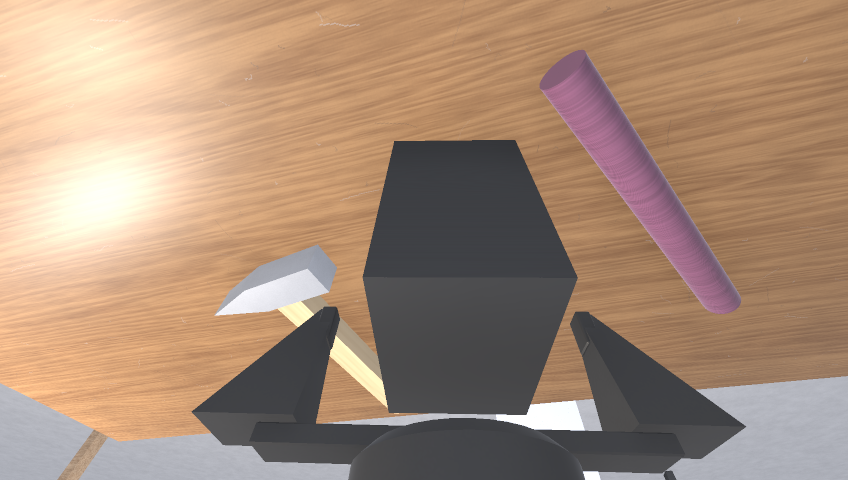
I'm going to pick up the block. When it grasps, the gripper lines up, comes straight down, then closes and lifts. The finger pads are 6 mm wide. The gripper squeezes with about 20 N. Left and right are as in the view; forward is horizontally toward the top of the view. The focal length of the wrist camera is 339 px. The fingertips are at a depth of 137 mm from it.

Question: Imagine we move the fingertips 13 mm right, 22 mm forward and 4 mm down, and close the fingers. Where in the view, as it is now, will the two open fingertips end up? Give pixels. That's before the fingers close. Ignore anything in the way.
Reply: [366, 266] and [620, 271]

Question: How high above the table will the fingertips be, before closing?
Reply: 72 mm

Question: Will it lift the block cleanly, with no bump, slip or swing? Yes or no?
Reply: Yes

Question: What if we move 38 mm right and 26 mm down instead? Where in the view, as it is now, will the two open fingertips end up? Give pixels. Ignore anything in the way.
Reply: [432, 269] and [637, 273]

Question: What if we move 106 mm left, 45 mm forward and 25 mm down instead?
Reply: [61, 180] and [302, 183]

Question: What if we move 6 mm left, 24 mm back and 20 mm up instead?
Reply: [322, 390] and [555, 396]

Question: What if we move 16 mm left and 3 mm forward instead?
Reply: [298, 307] and [533, 311]
